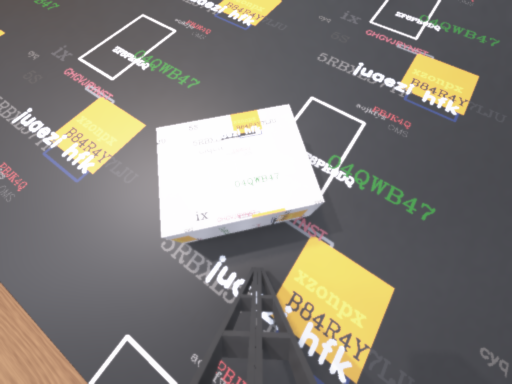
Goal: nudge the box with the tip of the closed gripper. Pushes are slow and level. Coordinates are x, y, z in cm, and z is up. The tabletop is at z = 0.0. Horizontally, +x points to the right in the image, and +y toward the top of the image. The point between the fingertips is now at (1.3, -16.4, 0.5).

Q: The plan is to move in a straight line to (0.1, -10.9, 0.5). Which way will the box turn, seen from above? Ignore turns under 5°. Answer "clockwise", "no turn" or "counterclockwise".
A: no turn
